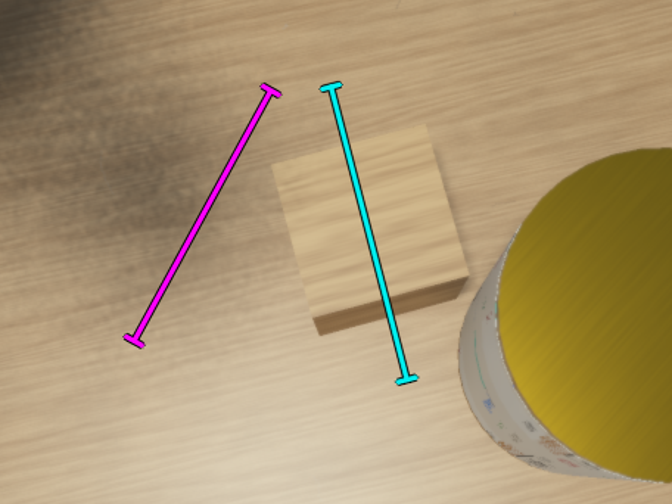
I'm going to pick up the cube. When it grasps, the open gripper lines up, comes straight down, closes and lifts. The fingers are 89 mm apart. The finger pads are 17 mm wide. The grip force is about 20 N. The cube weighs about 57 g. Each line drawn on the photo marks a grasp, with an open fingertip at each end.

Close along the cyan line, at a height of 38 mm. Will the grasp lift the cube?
Yes
